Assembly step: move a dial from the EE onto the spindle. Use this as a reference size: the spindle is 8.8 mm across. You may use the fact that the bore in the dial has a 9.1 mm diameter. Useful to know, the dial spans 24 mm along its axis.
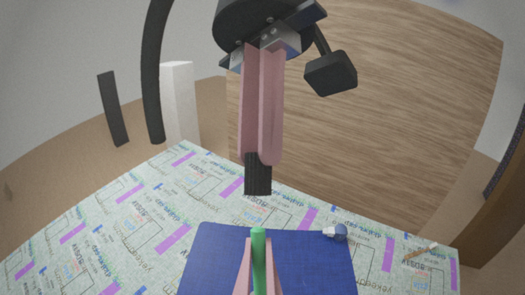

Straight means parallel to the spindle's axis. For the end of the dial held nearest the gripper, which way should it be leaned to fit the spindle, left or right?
left

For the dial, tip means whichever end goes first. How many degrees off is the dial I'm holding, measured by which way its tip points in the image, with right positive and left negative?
-3°
